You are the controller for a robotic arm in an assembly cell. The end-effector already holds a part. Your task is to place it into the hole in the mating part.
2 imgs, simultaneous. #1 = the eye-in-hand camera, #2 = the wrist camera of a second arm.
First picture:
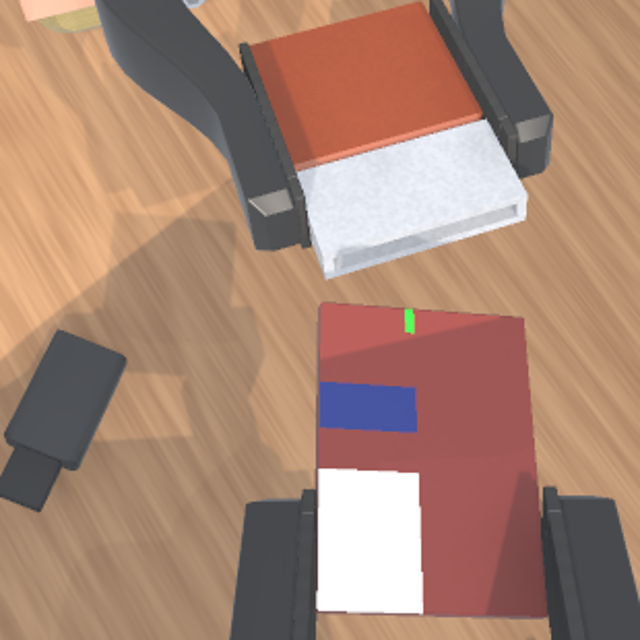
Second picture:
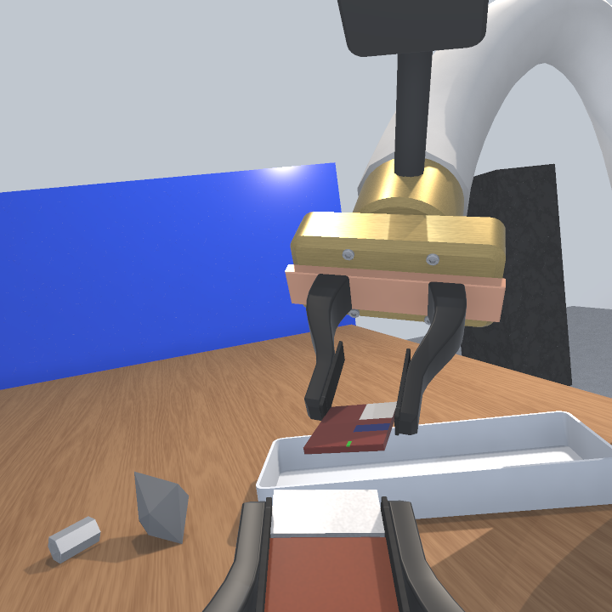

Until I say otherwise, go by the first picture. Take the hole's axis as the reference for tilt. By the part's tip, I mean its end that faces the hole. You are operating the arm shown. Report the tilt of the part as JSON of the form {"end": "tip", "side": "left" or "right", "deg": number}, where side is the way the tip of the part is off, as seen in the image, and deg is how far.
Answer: {"end": "tip", "side": "right", "deg": 20}

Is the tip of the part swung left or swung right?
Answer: It's swung right.

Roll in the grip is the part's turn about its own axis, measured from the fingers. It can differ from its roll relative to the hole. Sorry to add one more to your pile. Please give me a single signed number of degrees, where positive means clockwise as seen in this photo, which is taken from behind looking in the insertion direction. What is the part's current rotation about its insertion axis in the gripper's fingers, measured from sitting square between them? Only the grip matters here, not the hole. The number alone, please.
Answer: 14

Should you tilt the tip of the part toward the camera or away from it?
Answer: away

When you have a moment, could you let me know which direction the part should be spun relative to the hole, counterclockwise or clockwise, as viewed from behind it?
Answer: Counterclockwise

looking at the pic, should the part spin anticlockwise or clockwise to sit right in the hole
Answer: anticlockwise

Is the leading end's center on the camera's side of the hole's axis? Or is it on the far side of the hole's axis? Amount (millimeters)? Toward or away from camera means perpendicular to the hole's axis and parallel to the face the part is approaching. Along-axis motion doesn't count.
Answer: Camera's side, 6 mm

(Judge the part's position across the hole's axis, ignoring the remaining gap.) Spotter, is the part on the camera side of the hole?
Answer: Yes
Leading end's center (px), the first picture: (421, 312)
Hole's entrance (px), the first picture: (426, 236)
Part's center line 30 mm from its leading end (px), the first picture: (431, 593)
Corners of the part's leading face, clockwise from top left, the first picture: (321, 301), (523, 316), (518, 322), (317, 307)
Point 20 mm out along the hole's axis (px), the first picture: (486, 369)
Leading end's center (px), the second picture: (342, 449)
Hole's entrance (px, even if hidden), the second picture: (325, 497)
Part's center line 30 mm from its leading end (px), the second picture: (363, 409)
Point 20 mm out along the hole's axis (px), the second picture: (322, 447)
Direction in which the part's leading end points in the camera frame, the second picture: [-0.31, 0.19, -0.93]
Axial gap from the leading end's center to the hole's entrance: 13 mm
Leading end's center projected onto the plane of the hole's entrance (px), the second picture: (346, 483)
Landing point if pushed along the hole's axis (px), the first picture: (385, 225)
